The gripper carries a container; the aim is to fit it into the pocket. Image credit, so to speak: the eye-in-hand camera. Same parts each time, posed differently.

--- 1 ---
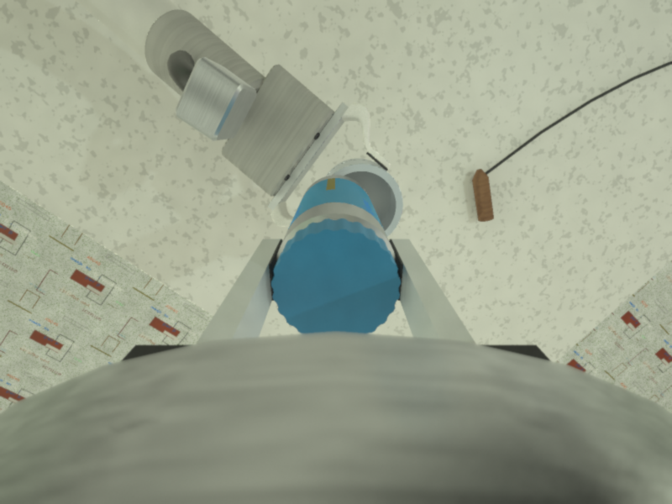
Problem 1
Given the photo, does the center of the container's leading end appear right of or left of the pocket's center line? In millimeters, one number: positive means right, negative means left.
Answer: -16
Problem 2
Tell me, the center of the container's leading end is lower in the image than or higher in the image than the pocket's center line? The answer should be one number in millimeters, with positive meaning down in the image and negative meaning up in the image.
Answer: 1
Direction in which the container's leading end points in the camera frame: [0.00, -0.38, 0.92]

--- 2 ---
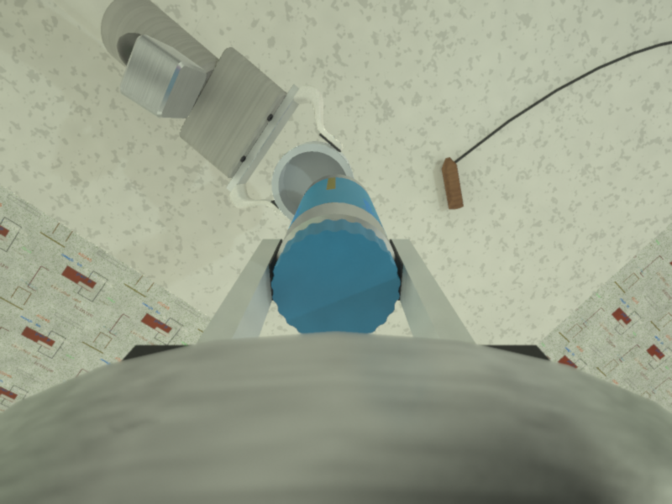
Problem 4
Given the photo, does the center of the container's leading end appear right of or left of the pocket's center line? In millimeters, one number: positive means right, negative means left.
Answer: 16
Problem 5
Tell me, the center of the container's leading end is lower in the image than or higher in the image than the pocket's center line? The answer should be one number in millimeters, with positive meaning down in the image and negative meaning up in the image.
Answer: 12
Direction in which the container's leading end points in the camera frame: [0.00, -0.39, 0.92]

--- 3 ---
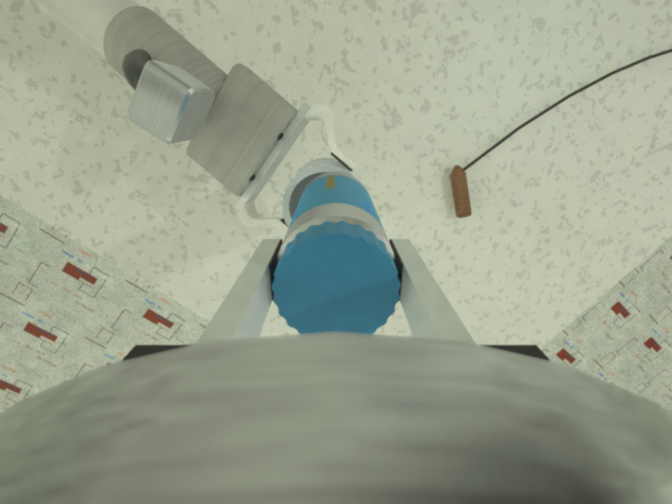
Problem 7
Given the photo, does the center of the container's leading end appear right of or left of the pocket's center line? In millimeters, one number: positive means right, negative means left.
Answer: 7
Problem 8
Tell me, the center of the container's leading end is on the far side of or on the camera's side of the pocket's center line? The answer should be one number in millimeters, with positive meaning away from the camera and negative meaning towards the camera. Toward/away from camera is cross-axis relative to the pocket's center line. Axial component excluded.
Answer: -2
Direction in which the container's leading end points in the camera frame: [0.00, -0.41, 0.91]

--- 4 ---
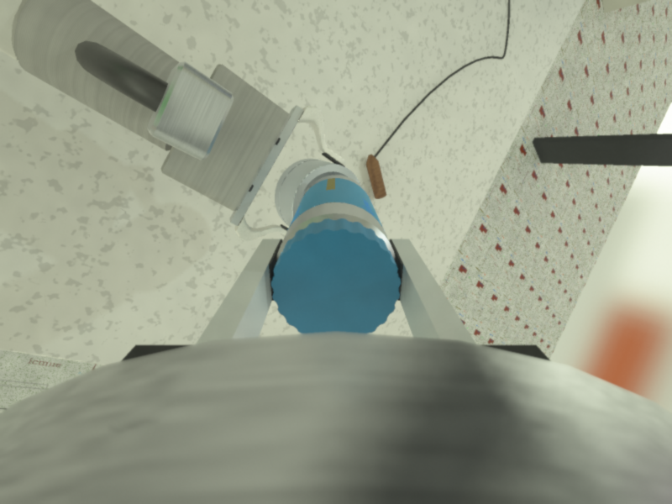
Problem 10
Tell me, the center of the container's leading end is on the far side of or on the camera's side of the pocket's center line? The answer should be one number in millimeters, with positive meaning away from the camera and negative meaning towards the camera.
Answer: -2
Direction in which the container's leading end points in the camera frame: [0.00, -0.38, 0.92]

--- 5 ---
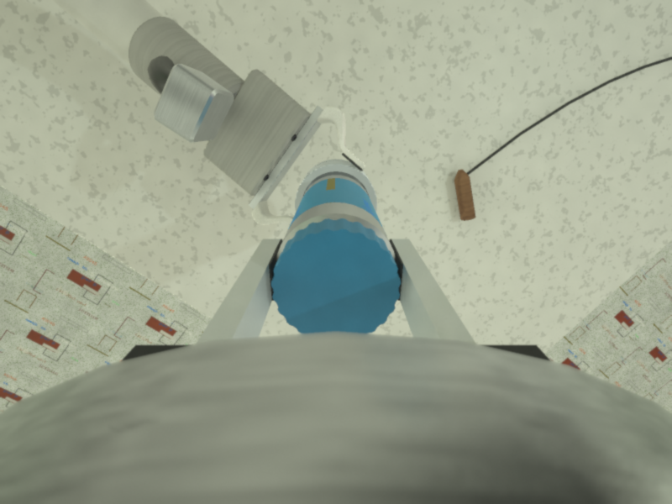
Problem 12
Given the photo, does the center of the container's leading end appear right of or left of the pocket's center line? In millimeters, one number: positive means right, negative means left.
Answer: 0
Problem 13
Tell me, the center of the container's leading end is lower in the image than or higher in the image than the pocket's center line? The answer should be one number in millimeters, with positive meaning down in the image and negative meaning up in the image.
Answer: 0
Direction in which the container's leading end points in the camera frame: [0.00, -0.38, 0.92]

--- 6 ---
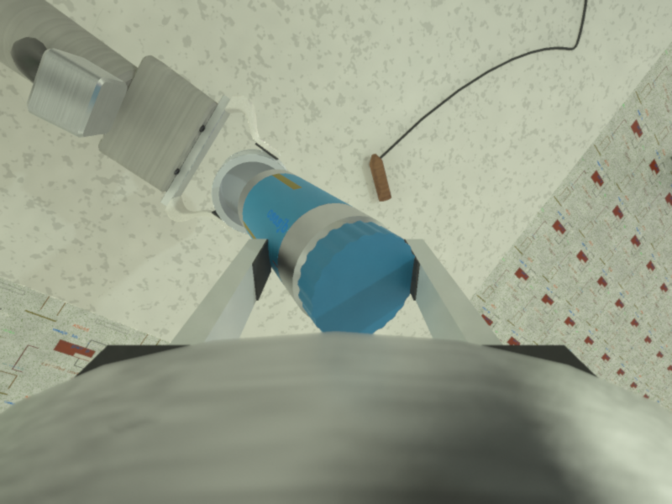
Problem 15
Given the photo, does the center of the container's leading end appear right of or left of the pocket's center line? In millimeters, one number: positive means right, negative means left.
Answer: 12
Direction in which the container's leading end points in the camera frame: [-0.47, -0.40, 0.79]

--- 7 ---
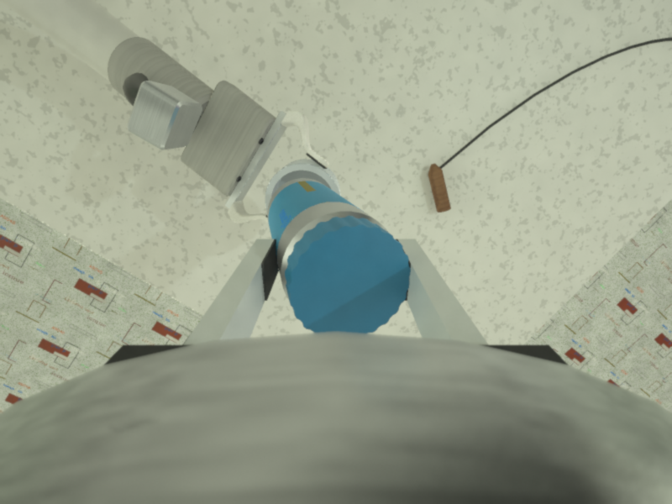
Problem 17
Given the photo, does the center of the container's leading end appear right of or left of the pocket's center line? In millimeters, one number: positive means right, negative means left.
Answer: 3
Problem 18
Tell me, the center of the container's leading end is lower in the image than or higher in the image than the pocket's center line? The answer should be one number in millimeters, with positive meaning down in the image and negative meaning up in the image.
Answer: 0
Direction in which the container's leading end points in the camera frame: [-0.26, -0.35, 0.90]

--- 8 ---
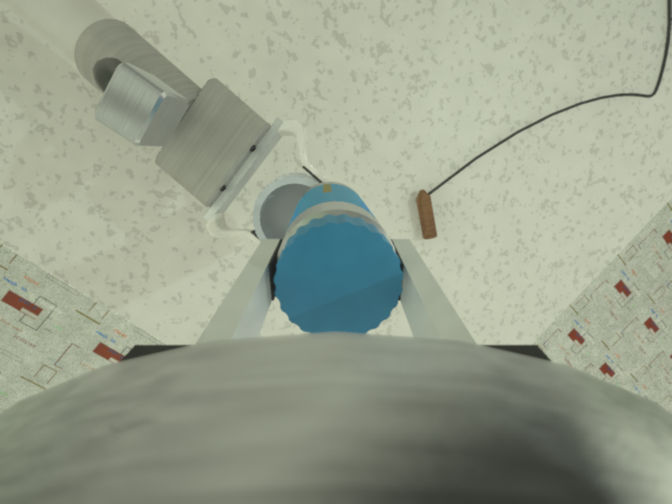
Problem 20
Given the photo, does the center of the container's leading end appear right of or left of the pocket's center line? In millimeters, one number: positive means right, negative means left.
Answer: 23
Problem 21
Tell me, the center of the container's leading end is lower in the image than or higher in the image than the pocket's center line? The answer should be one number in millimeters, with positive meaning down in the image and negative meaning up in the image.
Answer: -2
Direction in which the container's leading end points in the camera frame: [-0.04, -0.33, 0.94]
